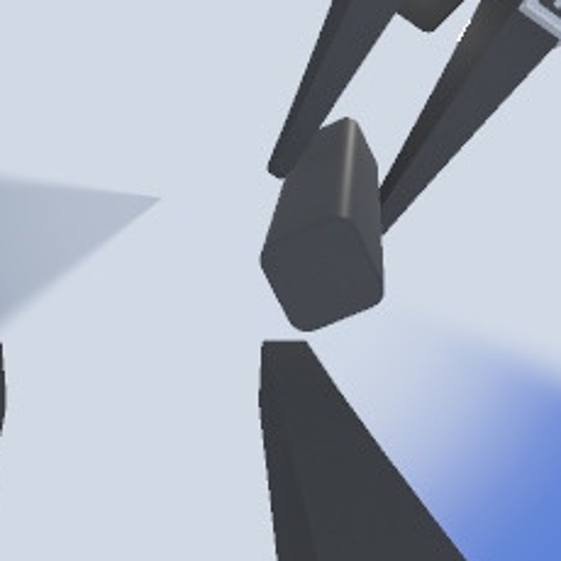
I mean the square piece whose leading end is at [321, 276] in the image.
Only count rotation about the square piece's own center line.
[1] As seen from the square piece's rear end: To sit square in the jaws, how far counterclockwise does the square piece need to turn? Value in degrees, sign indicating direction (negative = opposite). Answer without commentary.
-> -28
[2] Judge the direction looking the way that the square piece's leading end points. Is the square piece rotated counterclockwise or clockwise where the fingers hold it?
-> Counterclockwise
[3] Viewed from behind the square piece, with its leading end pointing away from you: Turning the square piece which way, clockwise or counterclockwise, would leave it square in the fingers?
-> Clockwise
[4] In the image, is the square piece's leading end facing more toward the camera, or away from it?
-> Toward
